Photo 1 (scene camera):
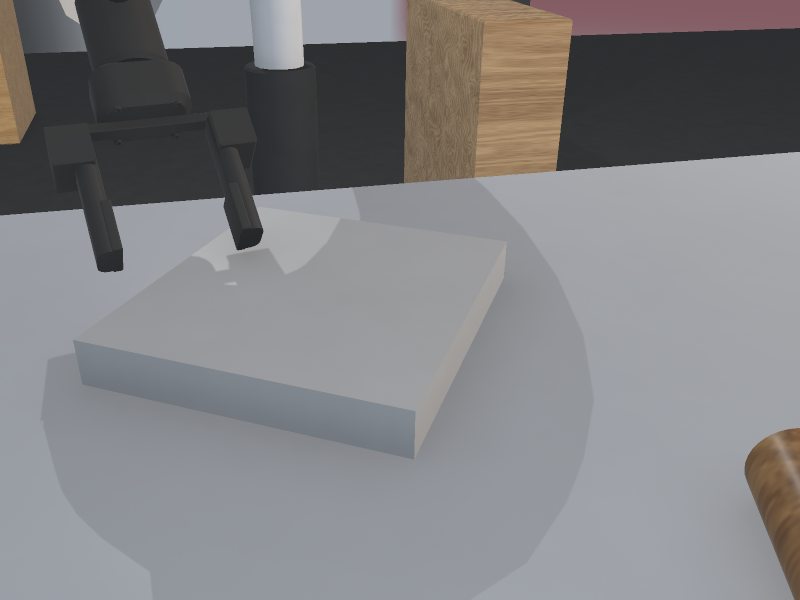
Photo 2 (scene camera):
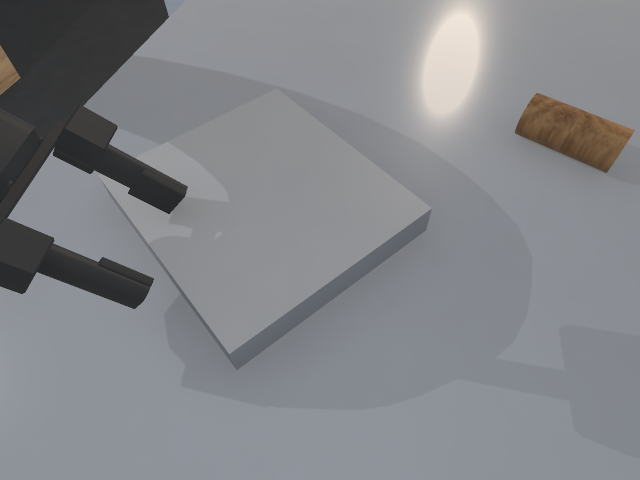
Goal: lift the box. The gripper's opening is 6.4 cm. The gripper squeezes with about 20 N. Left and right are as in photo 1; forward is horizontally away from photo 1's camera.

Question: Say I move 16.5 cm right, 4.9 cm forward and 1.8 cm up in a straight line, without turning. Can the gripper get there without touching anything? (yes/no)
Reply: yes
